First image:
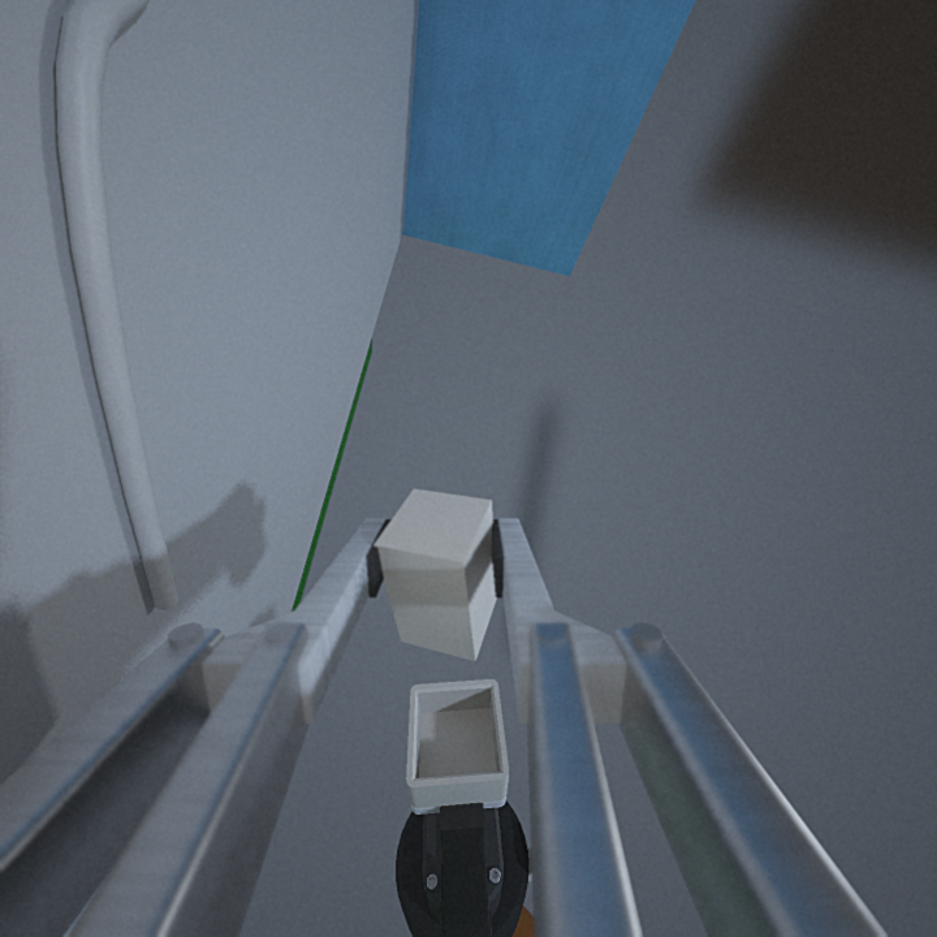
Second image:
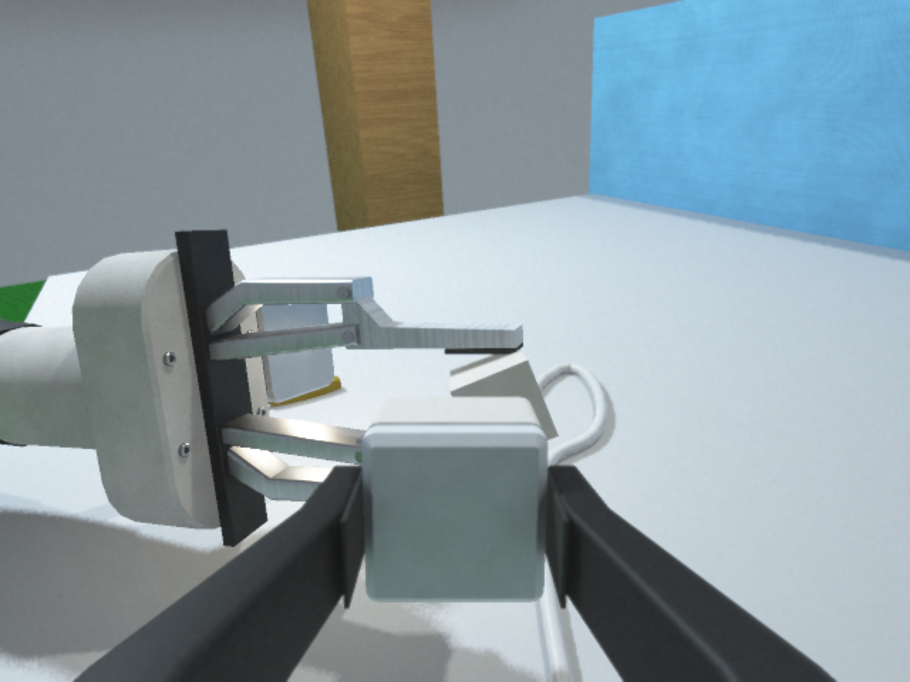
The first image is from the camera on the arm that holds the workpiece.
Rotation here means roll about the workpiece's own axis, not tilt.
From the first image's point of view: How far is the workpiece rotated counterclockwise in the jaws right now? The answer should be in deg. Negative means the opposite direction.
-18.1
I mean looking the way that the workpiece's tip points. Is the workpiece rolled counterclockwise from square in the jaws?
No
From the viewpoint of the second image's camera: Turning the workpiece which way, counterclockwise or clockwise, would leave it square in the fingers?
Clockwise
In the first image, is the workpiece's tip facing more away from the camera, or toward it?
Away
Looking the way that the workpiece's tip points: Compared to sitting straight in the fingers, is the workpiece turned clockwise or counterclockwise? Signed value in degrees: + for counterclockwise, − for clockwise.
-18.1
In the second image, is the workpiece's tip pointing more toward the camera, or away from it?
Toward
